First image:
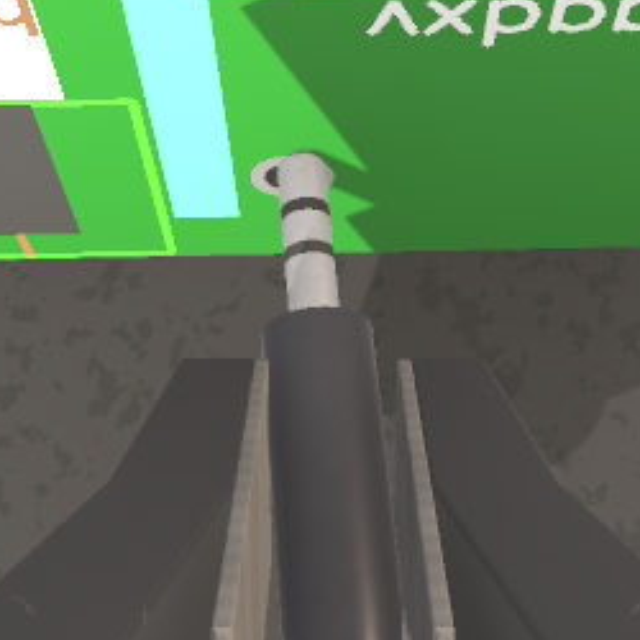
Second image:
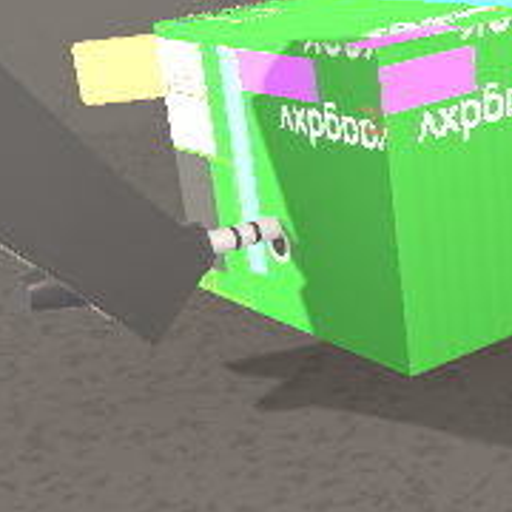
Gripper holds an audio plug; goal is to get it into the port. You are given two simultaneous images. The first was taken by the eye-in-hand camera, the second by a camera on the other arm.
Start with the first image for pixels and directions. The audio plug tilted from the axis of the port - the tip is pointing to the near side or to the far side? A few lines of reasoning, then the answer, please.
If it were straight, the audio plug would be seen about 60° from end-on
It's seen about 57° from end-on
Its rear end leans 60 - 57 = 3° to the near side, so its tip points to the far side
So: far side
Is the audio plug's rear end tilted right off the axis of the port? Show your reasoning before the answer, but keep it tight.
Tip at (300, 161)
30 mm back along its center line: (337, 561)
If it were straight, that would be at (305, 570)
The difference has a component of 32.0 px right
At about 15.81 px/mm, that's 32.0 / 15.81 = 2.0 mm
Its rear end leans asin(2.0 / 30) = 4° that way, so its tip points left
So: yes
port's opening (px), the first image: (292, 176)
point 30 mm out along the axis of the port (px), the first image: (295, 576)
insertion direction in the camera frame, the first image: [-0.02, -0.90, 0.43]
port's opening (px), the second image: (278, 242)
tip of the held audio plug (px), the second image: (276, 226)
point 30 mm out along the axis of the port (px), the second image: (98, 300)
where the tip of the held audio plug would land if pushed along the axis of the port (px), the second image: (278, 225)
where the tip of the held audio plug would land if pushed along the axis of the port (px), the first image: (300, 158)
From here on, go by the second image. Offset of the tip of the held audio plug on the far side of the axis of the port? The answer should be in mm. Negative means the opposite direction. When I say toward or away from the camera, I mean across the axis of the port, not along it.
-1.6
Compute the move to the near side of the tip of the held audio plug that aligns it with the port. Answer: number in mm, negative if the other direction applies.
-1.6
